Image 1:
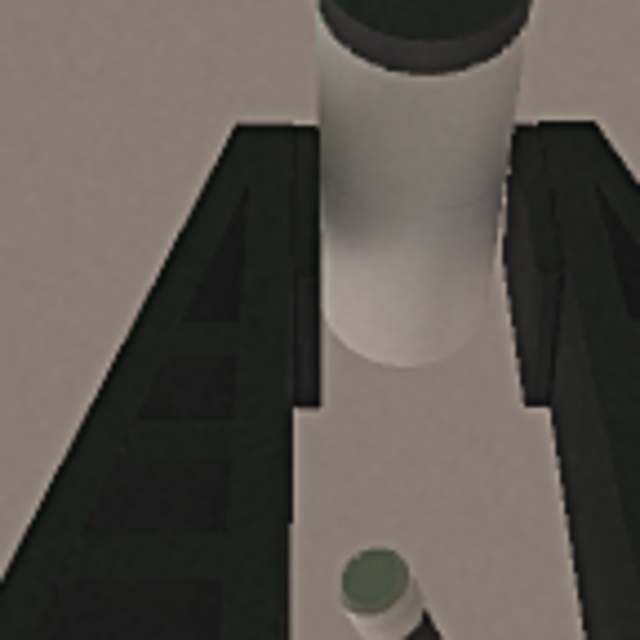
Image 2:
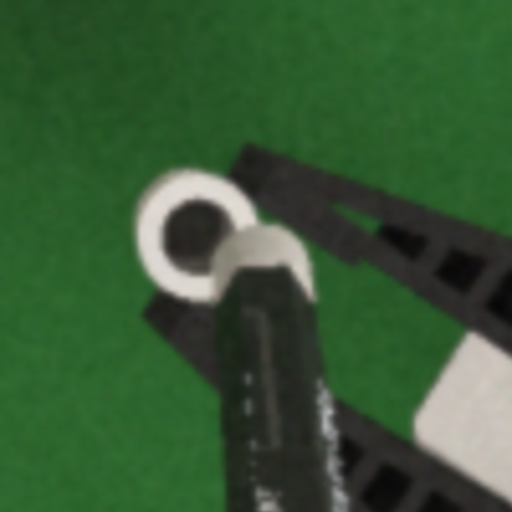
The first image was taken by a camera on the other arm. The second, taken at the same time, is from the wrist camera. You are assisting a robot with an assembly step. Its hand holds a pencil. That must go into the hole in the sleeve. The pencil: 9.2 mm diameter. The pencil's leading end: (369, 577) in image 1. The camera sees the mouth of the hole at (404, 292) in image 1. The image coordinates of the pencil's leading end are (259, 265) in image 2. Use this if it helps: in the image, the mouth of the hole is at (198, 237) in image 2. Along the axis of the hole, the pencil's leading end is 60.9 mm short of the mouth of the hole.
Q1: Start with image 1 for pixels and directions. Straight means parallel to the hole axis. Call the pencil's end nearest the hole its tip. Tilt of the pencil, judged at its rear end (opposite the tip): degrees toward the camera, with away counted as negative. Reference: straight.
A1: 9.4°
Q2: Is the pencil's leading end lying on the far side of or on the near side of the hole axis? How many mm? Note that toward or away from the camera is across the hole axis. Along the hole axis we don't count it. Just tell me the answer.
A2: Near side, 2.6 mm
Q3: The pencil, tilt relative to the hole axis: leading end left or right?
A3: Left
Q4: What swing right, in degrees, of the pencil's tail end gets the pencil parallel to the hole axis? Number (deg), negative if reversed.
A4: -19.6
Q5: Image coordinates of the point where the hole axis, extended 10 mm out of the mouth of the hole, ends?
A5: (400, 347)
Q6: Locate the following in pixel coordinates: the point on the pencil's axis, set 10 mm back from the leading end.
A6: (394, 619)
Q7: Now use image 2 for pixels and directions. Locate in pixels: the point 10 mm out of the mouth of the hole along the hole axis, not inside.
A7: (202, 241)
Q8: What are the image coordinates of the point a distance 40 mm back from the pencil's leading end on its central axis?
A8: (284, 490)
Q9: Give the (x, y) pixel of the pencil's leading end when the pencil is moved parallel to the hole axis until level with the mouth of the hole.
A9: (223, 233)
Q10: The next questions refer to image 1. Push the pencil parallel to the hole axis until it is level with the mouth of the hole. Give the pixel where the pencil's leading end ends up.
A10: (382, 315)
